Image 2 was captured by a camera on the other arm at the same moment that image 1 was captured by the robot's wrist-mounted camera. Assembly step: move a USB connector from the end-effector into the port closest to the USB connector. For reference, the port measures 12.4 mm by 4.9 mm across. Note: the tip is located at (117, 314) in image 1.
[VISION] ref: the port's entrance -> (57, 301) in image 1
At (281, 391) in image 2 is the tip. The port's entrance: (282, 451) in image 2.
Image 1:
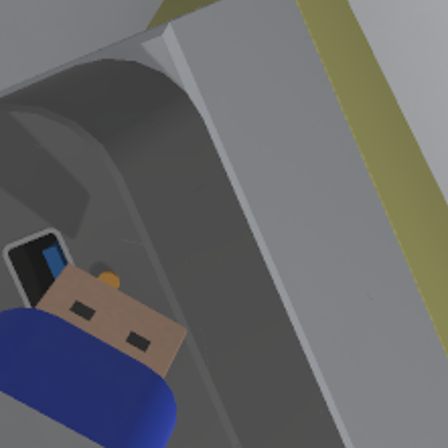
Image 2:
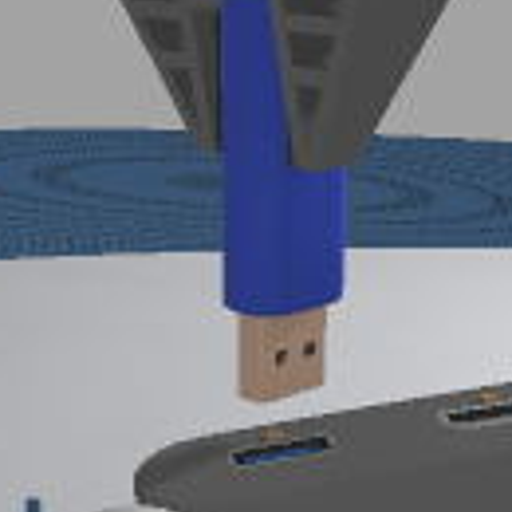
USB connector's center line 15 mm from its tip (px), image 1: (60, 407)
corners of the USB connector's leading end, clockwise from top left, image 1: (69, 260), (189, 328), (163, 367), (44, 300)
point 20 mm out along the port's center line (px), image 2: (263, 300)
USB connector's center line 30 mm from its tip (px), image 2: (285, 162)
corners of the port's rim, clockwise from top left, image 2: (230, 452), (324, 435), (334, 449), (238, 467)
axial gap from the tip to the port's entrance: 0.005 m
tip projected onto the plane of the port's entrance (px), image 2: (285, 428)
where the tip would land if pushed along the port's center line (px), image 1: (137, 294)

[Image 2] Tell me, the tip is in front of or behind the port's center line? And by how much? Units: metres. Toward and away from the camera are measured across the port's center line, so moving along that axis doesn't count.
behind, 0.007 m

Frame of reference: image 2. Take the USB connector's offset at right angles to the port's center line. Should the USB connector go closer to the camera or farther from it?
Closer

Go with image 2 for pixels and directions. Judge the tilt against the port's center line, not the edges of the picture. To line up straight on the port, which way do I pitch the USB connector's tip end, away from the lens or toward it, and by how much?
Away from the lens, 2°

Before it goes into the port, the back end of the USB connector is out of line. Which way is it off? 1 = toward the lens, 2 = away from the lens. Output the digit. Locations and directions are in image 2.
2

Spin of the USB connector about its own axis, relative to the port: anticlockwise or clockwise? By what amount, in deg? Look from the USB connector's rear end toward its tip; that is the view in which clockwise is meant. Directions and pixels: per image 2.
anticlockwise, 34°

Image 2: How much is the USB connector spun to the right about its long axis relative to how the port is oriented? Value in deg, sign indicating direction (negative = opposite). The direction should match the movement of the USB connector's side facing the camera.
+34

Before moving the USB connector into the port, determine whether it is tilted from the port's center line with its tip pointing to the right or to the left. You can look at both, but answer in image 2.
left

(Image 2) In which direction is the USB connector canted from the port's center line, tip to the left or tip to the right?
left

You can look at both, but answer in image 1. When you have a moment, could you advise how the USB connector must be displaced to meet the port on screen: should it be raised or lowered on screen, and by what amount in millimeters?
Lowered, 1 mm

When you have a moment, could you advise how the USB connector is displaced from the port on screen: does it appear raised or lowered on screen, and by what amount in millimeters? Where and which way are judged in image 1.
Raised, 1 mm

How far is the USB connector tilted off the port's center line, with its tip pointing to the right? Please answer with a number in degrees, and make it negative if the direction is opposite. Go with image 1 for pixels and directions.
-3

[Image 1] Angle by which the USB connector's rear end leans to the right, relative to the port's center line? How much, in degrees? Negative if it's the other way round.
+3
